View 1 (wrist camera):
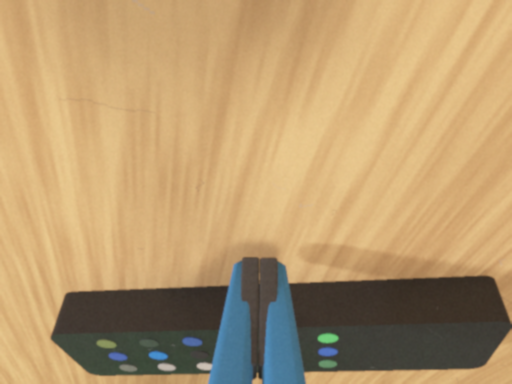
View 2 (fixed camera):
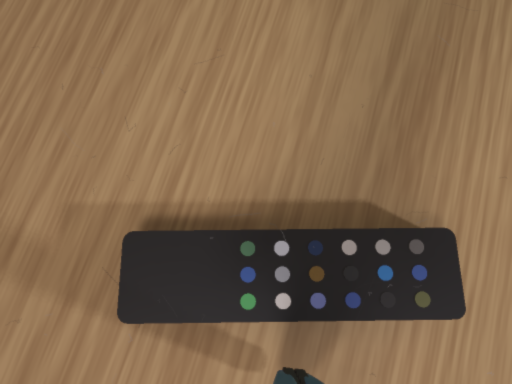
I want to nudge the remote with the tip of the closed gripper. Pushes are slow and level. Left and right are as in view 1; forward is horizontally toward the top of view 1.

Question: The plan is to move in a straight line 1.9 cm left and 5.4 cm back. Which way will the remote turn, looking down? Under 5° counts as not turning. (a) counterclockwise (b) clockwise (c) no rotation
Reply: a

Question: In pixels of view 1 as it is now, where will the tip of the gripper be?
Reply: (209, 338)

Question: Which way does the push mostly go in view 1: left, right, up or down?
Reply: down
